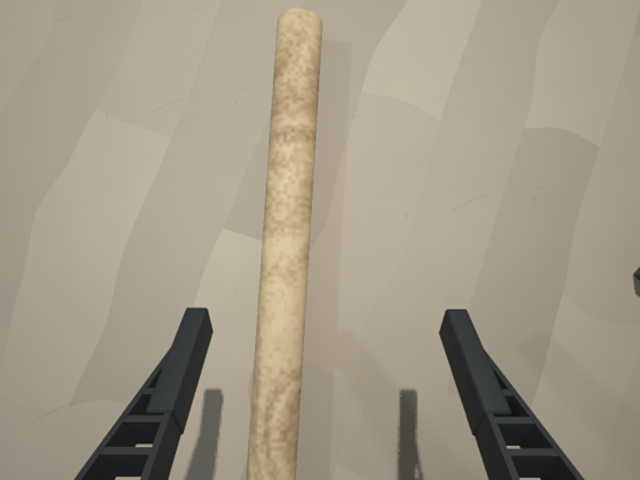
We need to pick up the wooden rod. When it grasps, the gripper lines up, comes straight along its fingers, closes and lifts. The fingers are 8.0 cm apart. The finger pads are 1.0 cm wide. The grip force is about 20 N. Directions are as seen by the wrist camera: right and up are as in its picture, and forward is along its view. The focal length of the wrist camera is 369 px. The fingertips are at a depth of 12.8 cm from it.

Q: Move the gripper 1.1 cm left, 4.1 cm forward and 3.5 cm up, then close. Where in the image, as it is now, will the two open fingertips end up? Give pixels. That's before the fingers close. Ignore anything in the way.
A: [214, 224] and [388, 225]

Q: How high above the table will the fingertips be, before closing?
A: 1.1 cm

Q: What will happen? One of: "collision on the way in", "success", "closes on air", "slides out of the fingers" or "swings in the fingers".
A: success

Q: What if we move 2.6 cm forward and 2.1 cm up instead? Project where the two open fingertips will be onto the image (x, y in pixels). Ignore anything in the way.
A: [229, 256] and [421, 257]

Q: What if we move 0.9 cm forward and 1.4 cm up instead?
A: [218, 277] and [433, 279]
